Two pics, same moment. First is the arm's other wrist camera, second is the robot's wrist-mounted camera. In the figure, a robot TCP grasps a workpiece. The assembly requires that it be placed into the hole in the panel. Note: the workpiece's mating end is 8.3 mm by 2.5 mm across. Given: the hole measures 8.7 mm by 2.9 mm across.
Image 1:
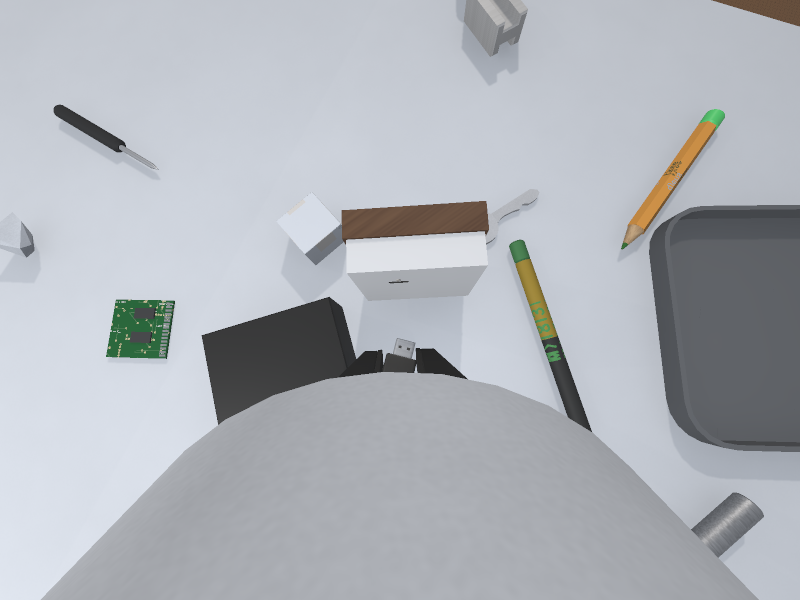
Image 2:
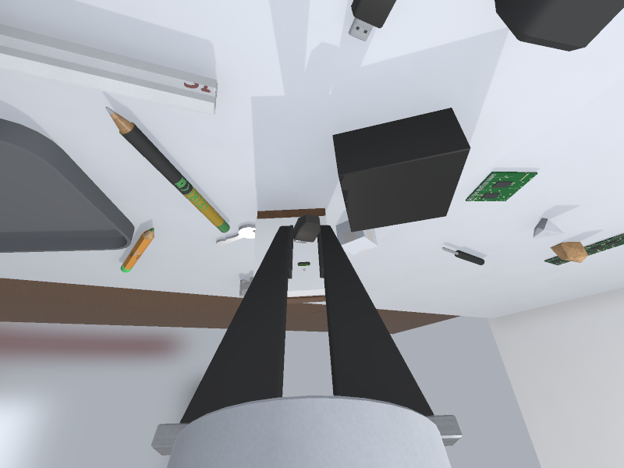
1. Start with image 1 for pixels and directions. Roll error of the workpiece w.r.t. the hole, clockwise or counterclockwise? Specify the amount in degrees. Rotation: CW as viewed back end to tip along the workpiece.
2 degrees clockwise
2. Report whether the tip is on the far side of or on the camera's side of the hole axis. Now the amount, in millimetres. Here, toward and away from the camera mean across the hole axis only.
4.7 mm to the far side
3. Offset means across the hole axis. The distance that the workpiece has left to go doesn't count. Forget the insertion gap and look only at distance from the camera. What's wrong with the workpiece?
Too far from the camera.
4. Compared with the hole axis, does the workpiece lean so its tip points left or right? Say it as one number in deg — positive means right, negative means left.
17
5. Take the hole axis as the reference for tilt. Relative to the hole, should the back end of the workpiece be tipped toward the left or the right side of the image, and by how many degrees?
Toward the right side, 17 degrees
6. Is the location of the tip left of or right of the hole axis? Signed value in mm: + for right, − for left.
2.0
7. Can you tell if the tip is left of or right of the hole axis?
right
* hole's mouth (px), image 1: (398, 282)
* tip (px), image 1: (406, 340)
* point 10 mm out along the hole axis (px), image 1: (399, 305)
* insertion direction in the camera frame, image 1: [-0.04, -0.98, 0.18]
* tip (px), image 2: (300, 241)
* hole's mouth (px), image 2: (303, 263)
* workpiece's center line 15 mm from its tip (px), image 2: (307, 228)
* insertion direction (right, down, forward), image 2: [-0.01, 0.48, 0.87]
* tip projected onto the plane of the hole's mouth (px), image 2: (301, 257)
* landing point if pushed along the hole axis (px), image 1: (403, 284)
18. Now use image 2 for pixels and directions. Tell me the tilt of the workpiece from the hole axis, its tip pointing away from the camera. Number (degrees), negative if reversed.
-2
